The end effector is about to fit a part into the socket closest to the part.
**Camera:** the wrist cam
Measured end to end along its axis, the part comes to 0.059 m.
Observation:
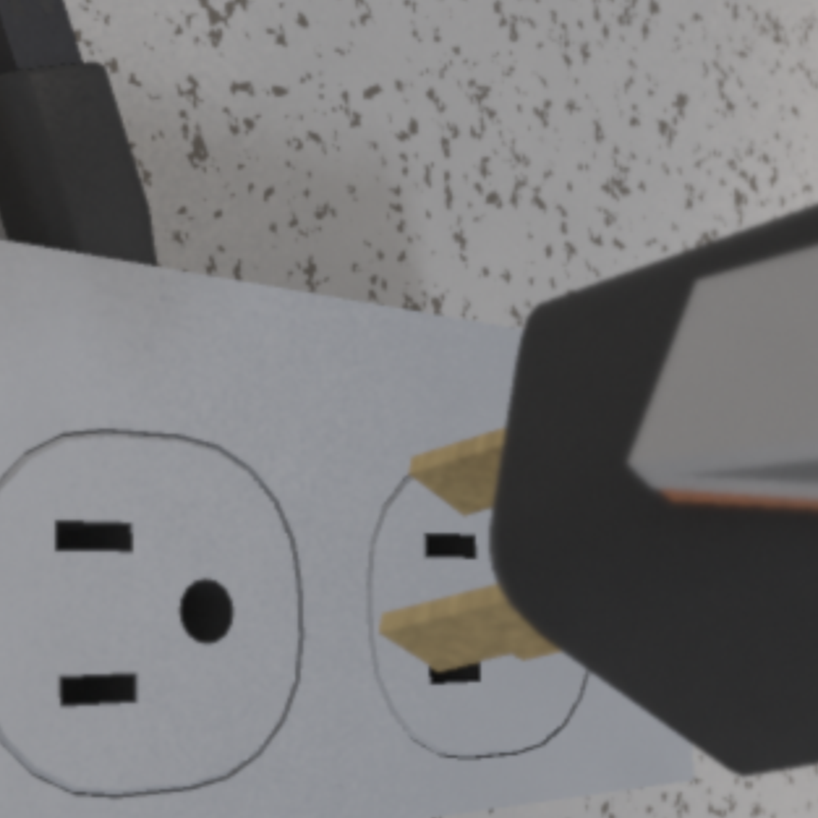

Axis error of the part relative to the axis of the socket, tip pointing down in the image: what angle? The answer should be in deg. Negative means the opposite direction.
8
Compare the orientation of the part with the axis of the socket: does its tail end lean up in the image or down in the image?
Up
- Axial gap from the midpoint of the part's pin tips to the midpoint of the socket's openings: 36.3 mm
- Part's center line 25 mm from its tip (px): x=762, y=520
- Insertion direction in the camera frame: [-0.78, 0.06, 0.62]
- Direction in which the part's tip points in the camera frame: [-0.83, 0.20, 0.52]
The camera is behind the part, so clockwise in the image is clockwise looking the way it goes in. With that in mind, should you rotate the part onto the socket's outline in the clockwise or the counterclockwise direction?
Rotate it in the counterclockwise direction.
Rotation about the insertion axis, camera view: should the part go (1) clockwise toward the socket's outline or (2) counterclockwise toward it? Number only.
2
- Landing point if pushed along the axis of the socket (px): x=165, y=617
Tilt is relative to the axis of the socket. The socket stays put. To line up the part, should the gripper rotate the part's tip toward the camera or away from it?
Rotate the tip 7° away from the camera.
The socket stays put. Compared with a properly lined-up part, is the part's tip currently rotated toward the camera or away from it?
The tip is rotated 7° toward the camera.
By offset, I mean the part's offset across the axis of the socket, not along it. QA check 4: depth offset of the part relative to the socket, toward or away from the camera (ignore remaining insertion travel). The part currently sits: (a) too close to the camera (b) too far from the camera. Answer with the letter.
b
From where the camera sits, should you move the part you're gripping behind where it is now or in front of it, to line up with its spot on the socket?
In front
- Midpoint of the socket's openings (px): x=149, y=612
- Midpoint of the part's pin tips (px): x=465, y=596
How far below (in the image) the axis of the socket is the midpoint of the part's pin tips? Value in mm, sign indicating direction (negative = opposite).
0.6
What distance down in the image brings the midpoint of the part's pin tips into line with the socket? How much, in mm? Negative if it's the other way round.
-0.6
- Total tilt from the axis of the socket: 11 deg
